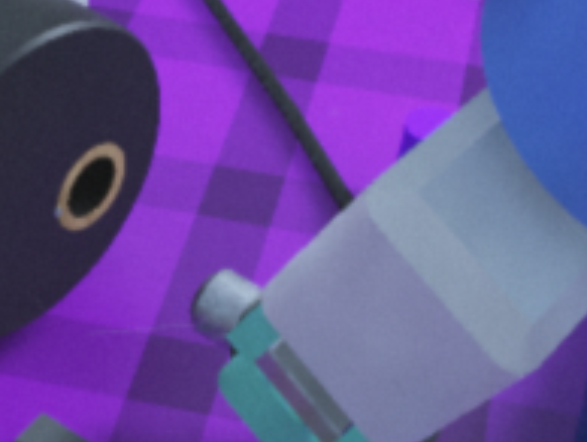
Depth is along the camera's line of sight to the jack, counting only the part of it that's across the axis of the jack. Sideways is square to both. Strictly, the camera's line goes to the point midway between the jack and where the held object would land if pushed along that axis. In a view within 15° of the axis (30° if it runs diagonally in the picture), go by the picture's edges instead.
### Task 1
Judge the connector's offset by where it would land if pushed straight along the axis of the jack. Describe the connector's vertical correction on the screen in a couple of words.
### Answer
Move it up

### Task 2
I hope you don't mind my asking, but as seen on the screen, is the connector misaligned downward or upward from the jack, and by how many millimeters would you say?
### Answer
Downward, 7 mm

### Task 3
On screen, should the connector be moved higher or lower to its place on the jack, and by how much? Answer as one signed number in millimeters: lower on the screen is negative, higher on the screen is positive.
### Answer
+7 mm

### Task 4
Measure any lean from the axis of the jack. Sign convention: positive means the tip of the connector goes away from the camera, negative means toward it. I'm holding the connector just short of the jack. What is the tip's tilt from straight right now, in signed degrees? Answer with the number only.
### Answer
-6

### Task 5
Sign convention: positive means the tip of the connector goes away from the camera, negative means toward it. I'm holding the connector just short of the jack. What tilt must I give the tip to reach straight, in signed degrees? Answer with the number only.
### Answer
6
